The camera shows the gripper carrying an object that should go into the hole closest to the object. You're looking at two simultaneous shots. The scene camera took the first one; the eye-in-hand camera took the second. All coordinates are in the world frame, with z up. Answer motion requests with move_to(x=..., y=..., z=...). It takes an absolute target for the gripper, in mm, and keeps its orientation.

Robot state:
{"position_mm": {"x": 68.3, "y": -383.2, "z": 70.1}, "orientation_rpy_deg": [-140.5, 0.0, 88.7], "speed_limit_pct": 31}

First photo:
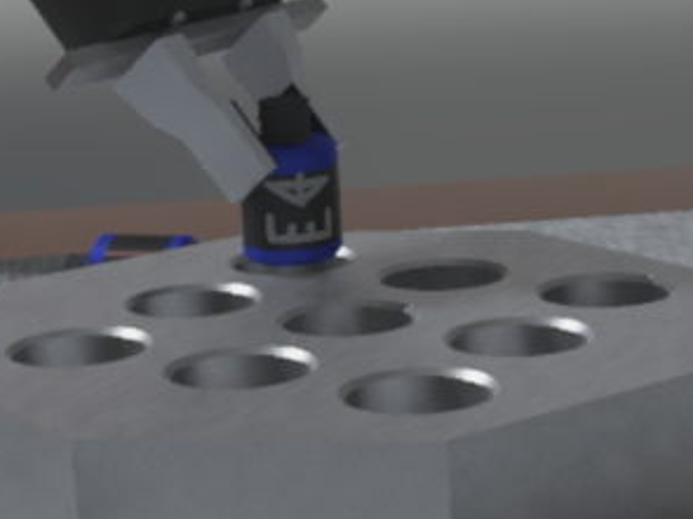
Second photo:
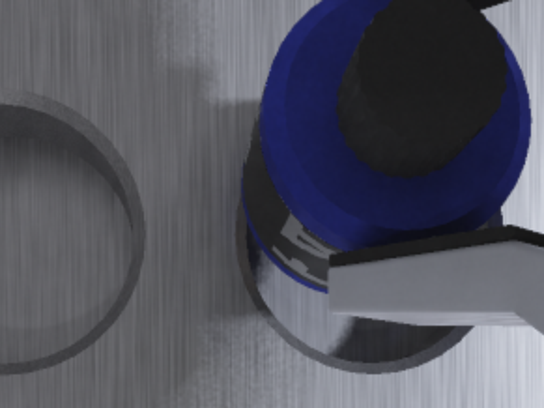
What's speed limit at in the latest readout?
31%
